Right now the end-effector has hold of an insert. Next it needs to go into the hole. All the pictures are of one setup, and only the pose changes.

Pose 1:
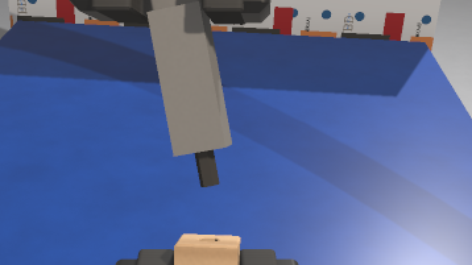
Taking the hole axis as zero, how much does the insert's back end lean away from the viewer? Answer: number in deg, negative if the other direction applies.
1

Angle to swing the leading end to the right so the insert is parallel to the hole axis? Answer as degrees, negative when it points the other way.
-12

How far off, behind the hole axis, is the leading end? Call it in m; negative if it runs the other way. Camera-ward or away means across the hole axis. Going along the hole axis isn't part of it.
0.000

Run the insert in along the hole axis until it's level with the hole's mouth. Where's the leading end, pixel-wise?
(208, 239)

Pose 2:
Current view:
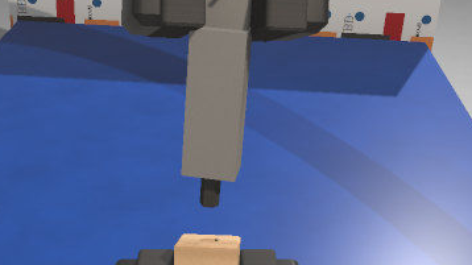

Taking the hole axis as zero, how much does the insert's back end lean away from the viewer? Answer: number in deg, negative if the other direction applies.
-15

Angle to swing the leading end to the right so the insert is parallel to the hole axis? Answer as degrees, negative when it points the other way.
3

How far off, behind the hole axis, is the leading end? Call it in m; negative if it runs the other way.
0.000

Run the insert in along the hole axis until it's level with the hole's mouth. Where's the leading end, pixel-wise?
(208, 239)

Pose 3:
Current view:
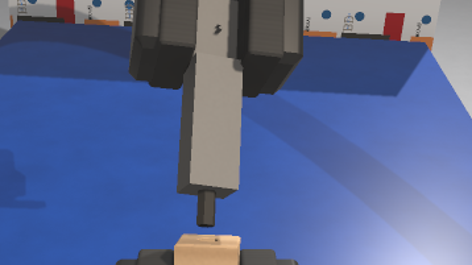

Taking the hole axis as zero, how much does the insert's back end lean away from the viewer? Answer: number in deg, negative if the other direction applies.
21

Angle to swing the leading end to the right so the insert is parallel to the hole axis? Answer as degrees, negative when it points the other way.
1

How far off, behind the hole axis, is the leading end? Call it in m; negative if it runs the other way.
0.001

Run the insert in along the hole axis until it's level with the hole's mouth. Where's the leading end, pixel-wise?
(205, 238)

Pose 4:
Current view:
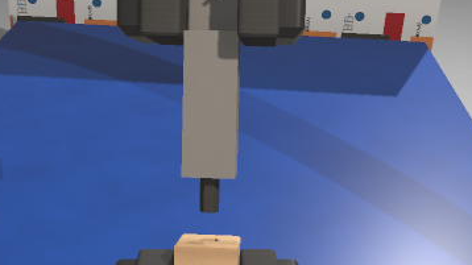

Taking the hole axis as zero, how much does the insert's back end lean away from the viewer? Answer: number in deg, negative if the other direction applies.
0

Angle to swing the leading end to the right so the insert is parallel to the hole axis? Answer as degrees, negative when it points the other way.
0

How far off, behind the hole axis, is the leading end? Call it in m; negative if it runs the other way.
0.000

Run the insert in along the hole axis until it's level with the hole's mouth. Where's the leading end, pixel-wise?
(208, 239)

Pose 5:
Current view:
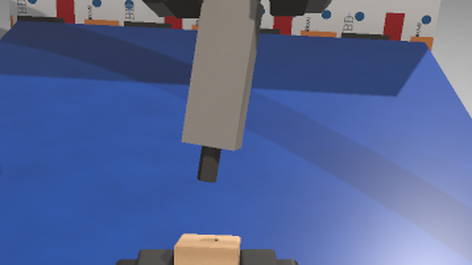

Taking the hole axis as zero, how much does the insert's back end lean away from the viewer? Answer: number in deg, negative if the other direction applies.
-2

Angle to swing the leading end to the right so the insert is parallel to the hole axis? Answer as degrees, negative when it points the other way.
7

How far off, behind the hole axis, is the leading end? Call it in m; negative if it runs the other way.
-0.002

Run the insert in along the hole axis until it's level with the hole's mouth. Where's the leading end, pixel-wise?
(205, 241)
